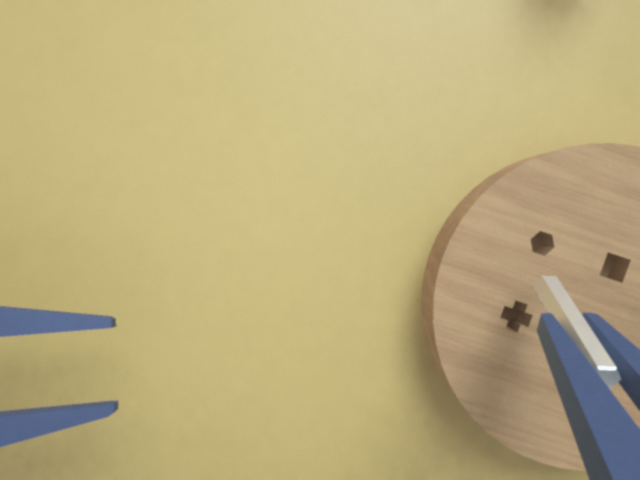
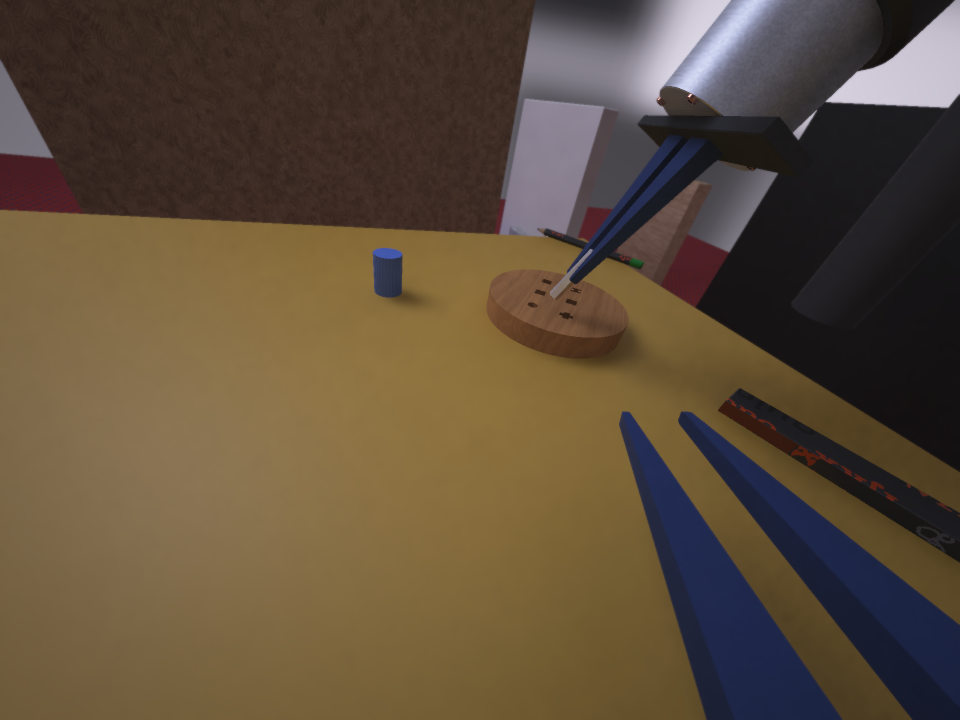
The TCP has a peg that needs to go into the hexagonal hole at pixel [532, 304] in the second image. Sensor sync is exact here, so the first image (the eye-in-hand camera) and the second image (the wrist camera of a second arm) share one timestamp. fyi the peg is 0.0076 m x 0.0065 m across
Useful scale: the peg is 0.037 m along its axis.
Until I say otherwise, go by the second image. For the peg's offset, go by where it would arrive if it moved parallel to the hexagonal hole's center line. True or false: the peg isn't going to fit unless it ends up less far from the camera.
False
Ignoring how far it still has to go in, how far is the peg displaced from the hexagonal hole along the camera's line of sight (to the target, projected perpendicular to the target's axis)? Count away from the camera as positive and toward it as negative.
-1.2 mm
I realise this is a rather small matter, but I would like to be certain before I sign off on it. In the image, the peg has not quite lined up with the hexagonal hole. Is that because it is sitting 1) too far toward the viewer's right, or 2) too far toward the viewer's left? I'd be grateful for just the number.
1
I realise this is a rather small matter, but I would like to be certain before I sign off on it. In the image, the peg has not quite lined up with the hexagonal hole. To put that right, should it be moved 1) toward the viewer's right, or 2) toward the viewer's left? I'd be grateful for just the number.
2
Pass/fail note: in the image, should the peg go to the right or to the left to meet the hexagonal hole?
To the left
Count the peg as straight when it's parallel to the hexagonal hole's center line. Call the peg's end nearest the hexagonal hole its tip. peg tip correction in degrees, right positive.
25
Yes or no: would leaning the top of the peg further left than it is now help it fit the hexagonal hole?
yes
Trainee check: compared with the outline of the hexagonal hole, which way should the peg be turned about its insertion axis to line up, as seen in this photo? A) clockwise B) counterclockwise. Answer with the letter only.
A
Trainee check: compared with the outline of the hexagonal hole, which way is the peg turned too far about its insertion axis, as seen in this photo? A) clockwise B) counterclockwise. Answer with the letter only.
B
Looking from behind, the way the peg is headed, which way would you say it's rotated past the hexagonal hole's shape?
Counterclockwise.
